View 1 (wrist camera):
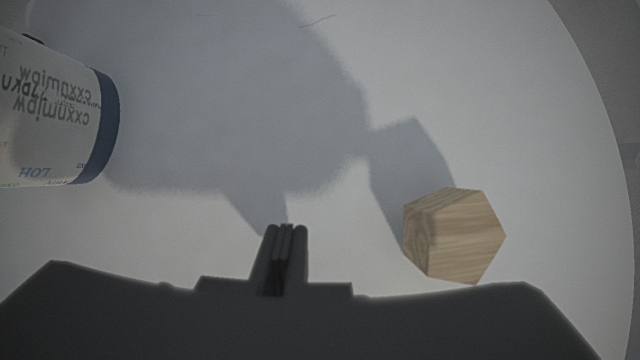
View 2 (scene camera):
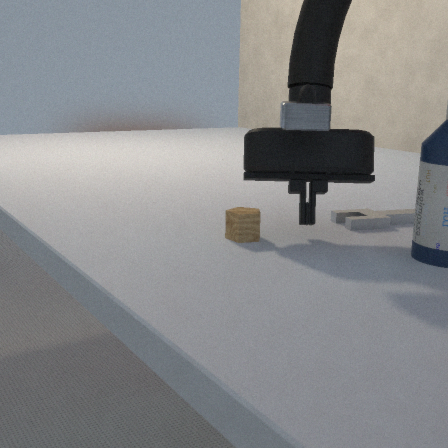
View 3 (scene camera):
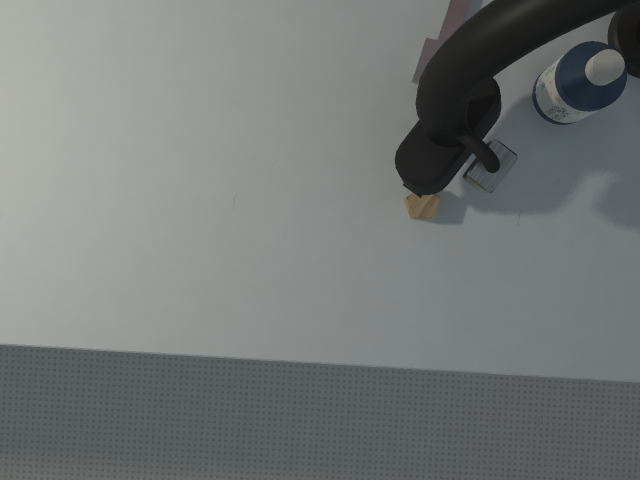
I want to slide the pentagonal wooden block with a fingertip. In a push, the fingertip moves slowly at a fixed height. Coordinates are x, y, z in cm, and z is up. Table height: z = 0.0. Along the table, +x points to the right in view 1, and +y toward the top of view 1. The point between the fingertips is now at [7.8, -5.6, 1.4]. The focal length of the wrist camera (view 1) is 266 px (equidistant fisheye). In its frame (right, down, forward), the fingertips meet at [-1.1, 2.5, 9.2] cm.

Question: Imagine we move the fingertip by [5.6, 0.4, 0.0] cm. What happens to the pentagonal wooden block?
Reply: It slides along with almost no turn.

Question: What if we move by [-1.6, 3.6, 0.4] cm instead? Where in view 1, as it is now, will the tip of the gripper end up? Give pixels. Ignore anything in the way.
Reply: [238, 147]
